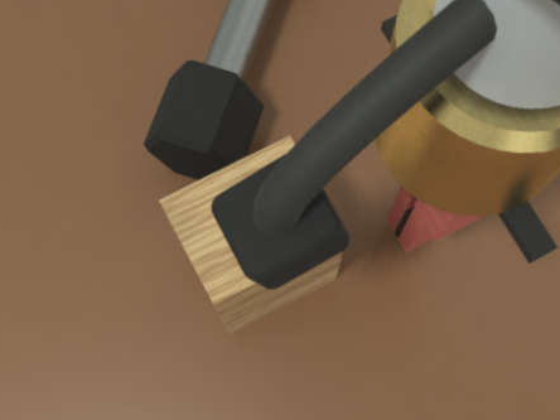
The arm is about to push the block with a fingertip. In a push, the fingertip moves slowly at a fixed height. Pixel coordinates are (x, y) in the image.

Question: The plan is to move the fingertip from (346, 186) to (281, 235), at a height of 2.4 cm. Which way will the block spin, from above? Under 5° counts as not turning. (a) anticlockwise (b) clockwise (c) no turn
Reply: c
